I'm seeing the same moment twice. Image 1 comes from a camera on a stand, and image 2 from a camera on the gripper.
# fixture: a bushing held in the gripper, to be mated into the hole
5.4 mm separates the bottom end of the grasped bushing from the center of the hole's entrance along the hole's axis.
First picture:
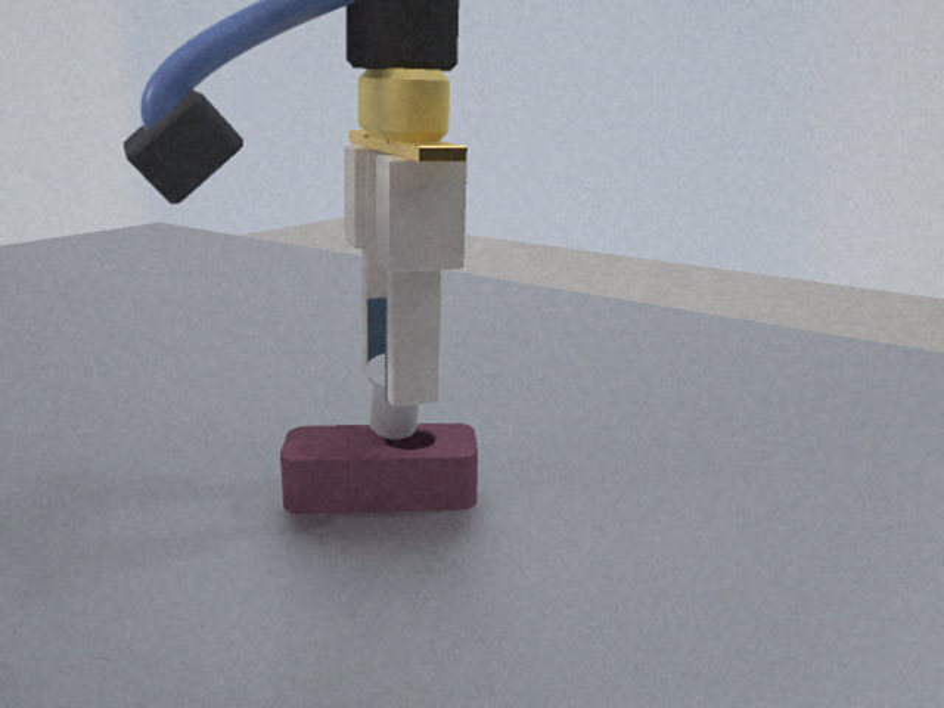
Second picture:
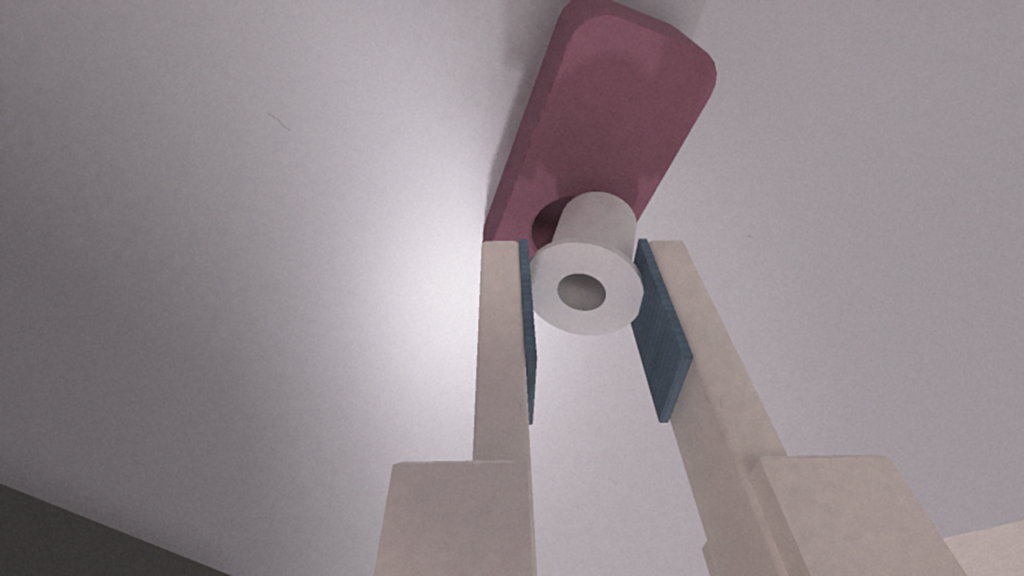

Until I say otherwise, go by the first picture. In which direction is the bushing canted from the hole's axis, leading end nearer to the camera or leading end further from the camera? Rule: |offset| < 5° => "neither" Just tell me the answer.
Further
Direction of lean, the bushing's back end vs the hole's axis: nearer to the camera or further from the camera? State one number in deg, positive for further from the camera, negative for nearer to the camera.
-15
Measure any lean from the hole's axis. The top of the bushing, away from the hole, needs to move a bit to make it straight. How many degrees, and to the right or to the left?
7° to the left
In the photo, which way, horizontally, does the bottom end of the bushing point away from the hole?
Left
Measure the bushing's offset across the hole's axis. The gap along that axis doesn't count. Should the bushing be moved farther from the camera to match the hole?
No
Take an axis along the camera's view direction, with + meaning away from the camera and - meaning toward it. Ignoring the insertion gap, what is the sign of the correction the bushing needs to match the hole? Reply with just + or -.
-
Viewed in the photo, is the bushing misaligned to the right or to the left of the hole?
Left
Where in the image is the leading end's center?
[393, 424]
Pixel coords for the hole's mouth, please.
[410, 438]
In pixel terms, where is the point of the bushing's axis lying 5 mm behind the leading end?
[394, 415]
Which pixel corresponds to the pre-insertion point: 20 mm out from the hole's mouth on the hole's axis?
[409, 399]
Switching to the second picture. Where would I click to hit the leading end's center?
[597, 225]
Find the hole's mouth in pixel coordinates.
[569, 232]
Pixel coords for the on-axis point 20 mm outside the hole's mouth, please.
[577, 271]
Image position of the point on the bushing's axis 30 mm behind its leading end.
[582, 289]
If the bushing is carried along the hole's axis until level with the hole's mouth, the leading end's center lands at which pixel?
[595, 216]
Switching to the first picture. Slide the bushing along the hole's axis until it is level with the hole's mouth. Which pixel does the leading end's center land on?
[393, 434]
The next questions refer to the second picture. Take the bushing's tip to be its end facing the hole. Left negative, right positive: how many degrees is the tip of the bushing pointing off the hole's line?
16°
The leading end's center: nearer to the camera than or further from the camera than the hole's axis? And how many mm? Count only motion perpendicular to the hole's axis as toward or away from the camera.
Nearer, 4 mm
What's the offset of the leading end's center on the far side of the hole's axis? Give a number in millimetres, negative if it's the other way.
-4
